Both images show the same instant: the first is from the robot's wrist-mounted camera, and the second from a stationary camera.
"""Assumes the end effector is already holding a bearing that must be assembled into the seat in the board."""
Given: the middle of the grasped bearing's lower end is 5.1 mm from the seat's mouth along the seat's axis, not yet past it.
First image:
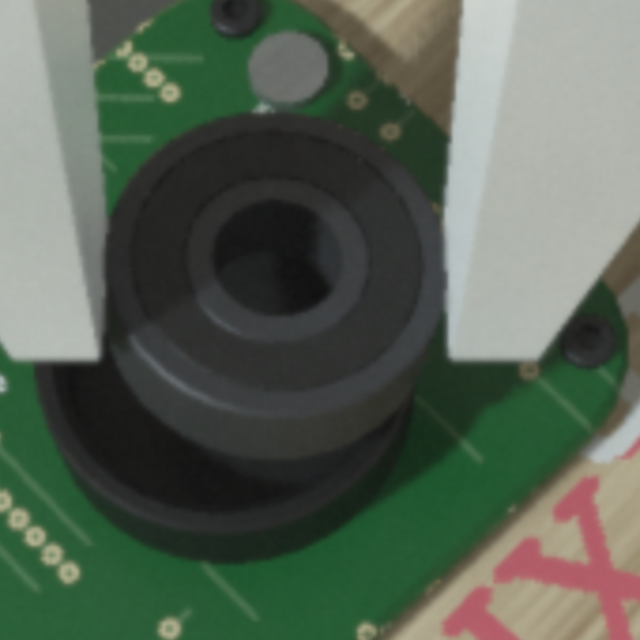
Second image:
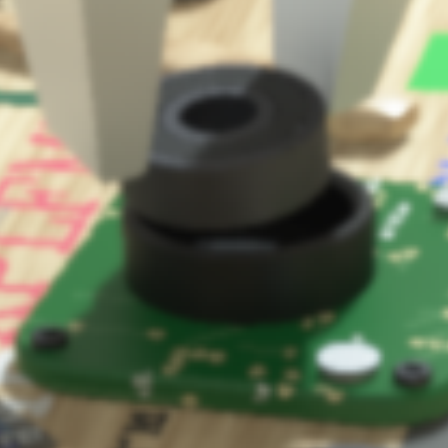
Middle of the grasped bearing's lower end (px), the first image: [269, 307]
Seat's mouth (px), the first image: [224, 347]
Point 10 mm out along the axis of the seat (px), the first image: [215, 296]
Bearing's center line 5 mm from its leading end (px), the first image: [274, 276]
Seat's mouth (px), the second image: [247, 202]
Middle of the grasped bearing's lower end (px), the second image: [224, 172]
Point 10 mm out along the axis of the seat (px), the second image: [245, 123]
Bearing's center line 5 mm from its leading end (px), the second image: [220, 135]
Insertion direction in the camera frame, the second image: [0.05, 0.90, 0.43]
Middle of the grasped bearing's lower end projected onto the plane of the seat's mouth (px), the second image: [225, 213]
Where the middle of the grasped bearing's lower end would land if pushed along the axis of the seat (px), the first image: [272, 333]

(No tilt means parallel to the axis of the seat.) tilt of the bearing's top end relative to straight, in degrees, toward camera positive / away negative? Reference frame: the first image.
-2.8°

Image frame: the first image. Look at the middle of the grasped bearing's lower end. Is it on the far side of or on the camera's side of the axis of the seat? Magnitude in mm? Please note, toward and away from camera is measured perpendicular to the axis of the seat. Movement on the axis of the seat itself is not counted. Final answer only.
Far side, 0.6 mm

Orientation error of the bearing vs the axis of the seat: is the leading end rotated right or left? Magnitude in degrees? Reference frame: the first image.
Left, 7.0°

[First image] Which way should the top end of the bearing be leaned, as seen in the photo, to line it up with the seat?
Left

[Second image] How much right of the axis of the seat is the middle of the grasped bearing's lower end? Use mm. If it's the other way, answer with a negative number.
-2.6
